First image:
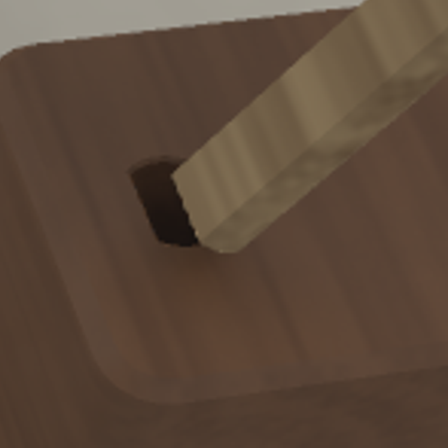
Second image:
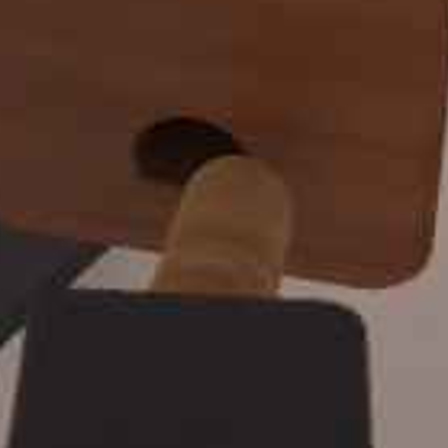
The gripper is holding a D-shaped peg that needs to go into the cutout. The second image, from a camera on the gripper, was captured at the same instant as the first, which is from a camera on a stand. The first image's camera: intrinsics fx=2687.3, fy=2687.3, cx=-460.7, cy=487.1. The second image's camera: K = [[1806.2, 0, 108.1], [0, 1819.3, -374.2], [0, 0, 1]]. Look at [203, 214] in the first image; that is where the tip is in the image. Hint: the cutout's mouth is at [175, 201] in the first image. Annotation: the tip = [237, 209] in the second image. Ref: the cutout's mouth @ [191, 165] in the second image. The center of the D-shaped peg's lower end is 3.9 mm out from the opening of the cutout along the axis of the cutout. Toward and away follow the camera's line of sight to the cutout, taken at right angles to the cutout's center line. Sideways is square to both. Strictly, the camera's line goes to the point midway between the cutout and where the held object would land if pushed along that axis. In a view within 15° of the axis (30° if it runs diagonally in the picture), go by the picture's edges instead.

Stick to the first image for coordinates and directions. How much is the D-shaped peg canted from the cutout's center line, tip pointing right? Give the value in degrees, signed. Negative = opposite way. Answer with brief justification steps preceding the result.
Tip at [203, 214]
20 mm back along its center line: [360, 76]
If it were straight, that would be at [270, 65]
The difference has a component of 88.5 px right
At about 12.08 px/mm, that's 88.5 / 12.08 = 7.3 mm
Its tail end leans asin(7.3 / 20) = 21° that way, so its tip points left
=> -21
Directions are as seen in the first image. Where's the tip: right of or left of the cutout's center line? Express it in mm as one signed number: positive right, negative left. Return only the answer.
2.8
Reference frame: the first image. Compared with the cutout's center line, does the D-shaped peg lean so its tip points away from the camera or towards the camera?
Towards
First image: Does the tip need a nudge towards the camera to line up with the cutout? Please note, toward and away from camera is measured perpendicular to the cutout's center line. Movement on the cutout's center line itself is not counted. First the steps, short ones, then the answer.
The first image: tip at [203, 214], cutout at [175, 201]
The second image: tip at [237, 209], cutout at [191, 165]
Let g be the gap along the axis, d the offset away from the first image's camera, and s the offset to the right in the first image
s ≈ 2.8 mm
In the first image it looks -0.2 mm out along the axis: 0.67 g + 0.74 d - 0.01 s = -0.2
In the second image it looks 2.2 mm out along the axis: 0.71 g - 0.33 d - 0.62 s = 2.2
Solving: g = 3.8 mm, d = -3.7 mm
=> No
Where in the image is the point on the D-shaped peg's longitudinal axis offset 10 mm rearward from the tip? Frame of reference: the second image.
[225, 254]
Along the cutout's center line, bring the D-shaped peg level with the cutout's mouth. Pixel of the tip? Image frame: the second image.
[245, 175]
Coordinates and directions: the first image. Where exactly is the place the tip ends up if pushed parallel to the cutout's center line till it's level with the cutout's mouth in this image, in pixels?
[191, 240]
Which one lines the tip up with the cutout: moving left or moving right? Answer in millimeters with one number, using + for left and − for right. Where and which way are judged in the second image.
4.6
